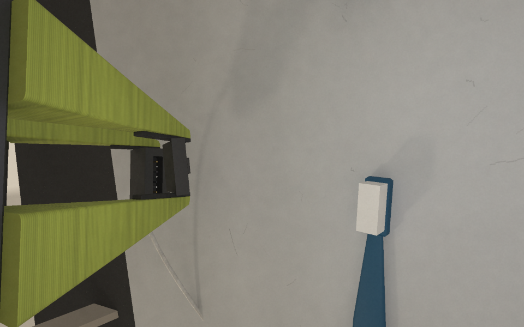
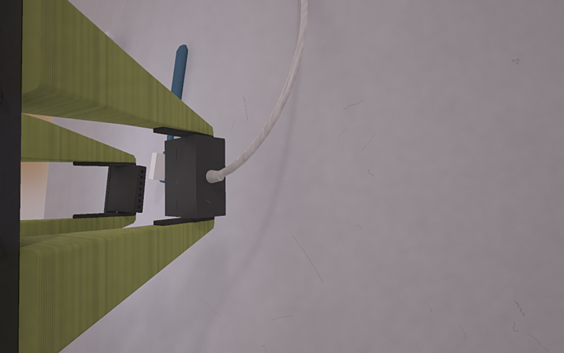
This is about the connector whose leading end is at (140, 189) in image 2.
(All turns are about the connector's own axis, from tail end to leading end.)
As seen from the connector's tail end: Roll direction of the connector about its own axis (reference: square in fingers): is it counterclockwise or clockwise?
counterclockwise
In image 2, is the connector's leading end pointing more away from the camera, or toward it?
toward
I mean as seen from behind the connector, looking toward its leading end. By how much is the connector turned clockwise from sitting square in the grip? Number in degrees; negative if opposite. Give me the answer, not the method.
-6
